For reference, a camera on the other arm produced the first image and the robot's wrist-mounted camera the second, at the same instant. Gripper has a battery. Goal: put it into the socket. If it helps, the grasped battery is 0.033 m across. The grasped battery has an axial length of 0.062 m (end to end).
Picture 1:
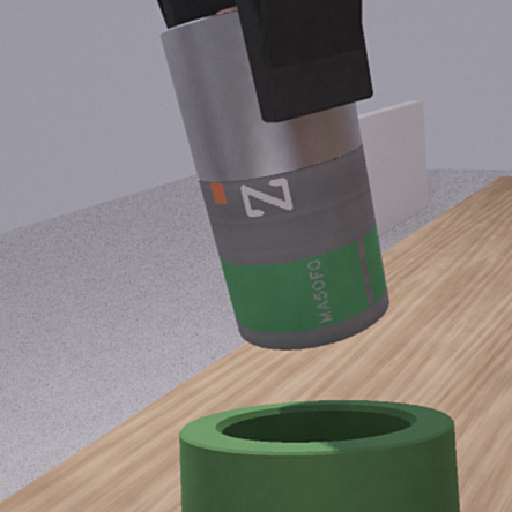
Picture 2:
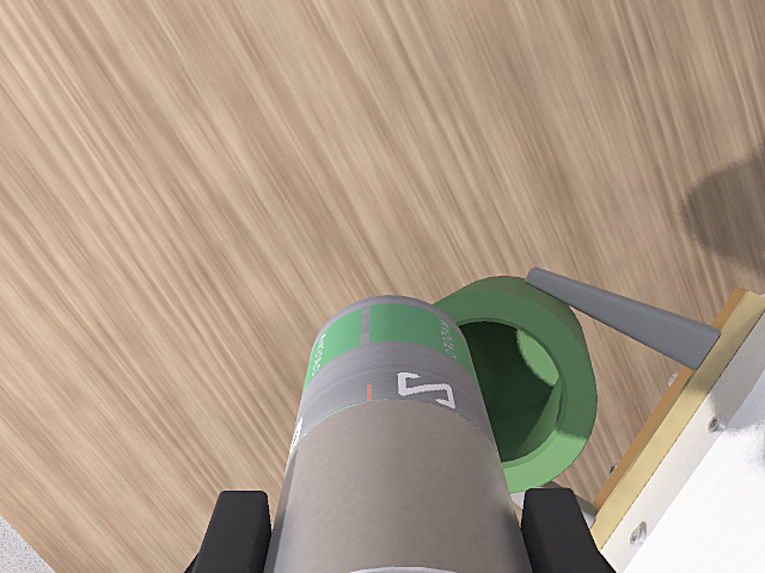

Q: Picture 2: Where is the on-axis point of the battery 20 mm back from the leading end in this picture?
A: (392, 428)
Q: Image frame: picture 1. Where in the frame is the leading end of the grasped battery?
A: (313, 313)
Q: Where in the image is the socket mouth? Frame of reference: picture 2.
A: (485, 393)
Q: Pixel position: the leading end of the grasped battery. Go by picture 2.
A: (390, 366)
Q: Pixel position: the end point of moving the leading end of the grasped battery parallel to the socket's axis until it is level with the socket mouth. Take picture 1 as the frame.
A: (317, 403)
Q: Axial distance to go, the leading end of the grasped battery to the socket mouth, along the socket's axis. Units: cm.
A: 1.92 cm
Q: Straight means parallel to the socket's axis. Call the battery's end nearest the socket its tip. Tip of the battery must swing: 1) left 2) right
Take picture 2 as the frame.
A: 2
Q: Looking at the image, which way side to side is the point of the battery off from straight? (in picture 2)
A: Left
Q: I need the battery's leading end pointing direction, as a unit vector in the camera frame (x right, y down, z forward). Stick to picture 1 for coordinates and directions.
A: [0.21, 0.92, 0.33]
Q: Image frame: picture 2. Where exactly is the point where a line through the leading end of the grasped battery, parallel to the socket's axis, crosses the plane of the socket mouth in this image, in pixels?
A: (413, 348)
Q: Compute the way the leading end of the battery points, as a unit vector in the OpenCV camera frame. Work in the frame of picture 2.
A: [0.00, -0.41, 0.91]
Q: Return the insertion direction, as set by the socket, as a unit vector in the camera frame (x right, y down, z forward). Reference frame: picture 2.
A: [0.31, -0.09, 0.95]
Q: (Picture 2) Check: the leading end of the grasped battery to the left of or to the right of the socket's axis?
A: left
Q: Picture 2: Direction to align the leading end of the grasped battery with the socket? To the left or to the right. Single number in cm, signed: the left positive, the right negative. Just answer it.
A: -1.74
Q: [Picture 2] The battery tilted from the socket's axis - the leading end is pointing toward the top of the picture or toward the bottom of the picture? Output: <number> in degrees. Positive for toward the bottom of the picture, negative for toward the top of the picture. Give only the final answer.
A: -19
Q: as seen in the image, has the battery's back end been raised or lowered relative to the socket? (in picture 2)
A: it's been lowered.
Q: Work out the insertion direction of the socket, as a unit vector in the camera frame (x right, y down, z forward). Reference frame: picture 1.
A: [0.04, 1.00, -0.08]
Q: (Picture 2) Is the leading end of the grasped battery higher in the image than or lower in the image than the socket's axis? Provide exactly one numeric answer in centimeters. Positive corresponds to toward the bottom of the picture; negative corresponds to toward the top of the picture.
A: -0.97
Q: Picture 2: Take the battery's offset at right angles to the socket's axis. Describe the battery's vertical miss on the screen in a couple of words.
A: Too far up
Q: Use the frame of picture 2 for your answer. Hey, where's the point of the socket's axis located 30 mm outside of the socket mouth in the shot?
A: (465, 439)
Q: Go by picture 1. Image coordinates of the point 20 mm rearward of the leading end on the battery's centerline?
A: (294, 226)
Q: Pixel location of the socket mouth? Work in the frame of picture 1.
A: (315, 420)
